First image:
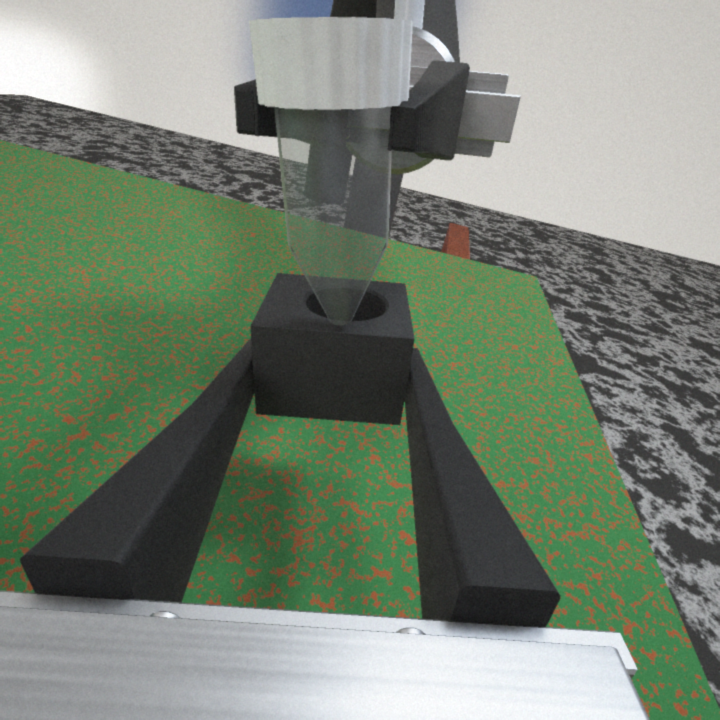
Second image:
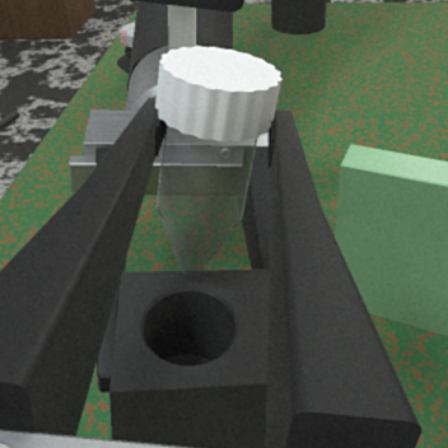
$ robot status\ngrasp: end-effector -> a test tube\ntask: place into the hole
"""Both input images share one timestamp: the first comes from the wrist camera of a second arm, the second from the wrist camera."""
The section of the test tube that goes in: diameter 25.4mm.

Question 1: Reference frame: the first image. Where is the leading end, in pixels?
x=340, y=319

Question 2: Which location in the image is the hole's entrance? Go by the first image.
x=346, y=301

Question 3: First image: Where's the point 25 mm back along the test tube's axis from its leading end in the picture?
x=338, y=233

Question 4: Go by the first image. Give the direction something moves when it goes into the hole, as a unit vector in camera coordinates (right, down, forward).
[-0.08, 0.84, 0.53]

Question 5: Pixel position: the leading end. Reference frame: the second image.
x=190, y=268

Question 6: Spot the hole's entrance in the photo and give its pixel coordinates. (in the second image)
x=189, y=324

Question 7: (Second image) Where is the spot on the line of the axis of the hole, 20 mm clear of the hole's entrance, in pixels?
x=193, y=272

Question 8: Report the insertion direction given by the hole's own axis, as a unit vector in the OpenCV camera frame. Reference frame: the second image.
[-0.09, 0.87, 0.49]

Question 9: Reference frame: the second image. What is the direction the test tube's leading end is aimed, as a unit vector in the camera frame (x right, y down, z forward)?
[-0.16, 0.89, 0.43]

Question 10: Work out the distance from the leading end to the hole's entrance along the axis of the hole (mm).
2.9

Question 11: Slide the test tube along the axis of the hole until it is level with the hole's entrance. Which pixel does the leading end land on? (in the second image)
x=190, y=275

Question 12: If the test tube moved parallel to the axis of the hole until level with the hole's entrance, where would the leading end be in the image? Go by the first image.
x=340, y=328

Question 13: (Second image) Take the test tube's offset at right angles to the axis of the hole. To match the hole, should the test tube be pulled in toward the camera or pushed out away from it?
Pulled in

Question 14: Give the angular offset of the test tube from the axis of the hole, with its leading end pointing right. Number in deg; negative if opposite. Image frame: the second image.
-4

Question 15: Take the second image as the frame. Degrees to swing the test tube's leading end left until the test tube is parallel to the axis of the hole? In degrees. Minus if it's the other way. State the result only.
-4

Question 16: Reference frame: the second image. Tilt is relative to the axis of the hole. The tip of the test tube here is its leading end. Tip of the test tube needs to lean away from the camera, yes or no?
Yes
